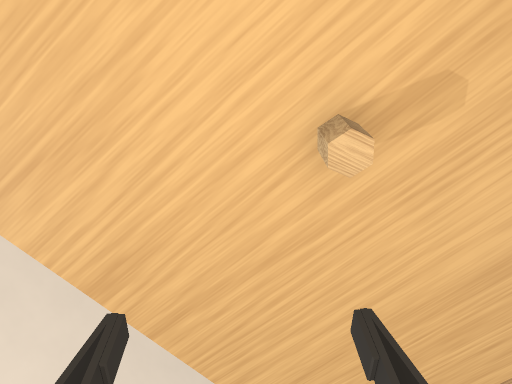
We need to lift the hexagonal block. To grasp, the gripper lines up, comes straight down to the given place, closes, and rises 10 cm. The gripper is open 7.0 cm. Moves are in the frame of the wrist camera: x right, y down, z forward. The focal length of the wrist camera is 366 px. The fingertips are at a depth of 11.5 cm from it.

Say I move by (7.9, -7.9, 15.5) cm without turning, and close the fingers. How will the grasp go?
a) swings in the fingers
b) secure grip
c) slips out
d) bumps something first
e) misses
b

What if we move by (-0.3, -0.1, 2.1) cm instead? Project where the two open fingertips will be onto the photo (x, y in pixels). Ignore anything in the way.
(139, 300) and (327, 297)

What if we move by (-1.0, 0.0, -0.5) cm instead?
(87, 330) and (322, 325)

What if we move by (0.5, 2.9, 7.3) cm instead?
(188, 328) and (324, 325)

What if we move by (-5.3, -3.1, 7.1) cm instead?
(71, 211) and (210, 210)

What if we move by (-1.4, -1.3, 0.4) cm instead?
(88, 278) and (305, 274)

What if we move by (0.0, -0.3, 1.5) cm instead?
(142, 299) and (340, 295)

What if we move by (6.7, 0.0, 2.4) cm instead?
(328, 301) and (510, 298)
